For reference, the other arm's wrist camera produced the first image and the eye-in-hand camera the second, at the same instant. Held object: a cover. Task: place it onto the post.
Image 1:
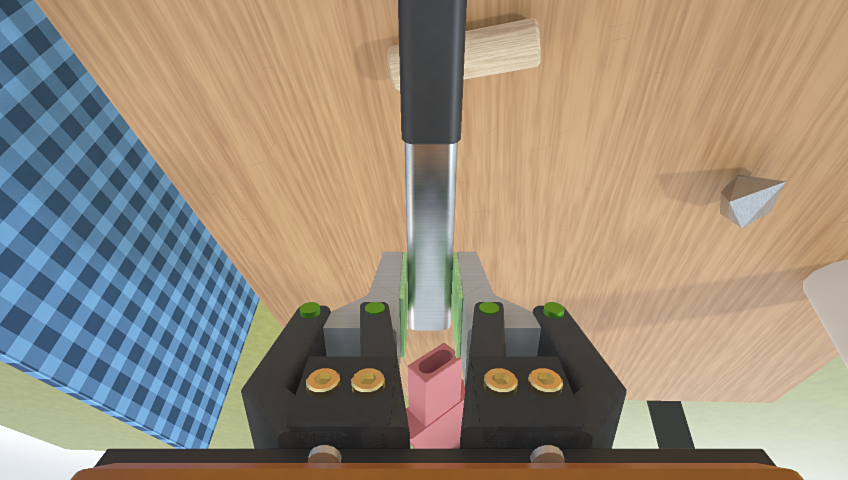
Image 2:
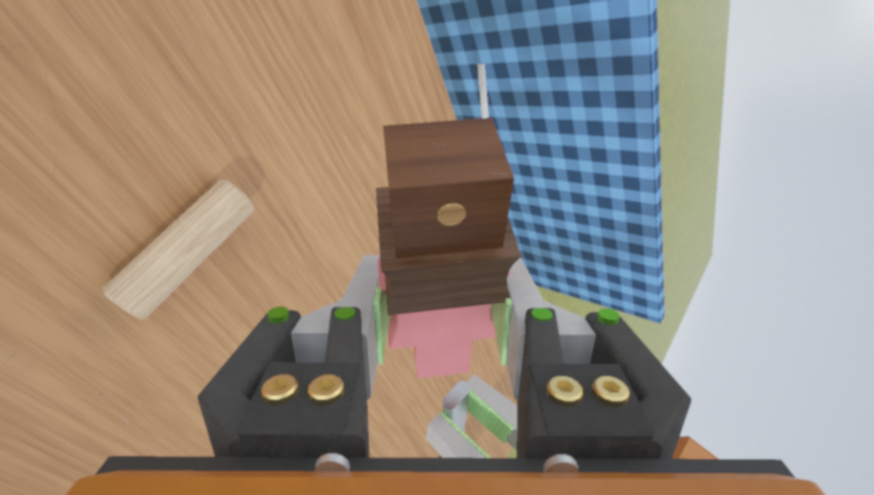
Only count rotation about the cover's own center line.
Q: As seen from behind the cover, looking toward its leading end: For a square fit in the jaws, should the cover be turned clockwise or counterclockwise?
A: clockwise
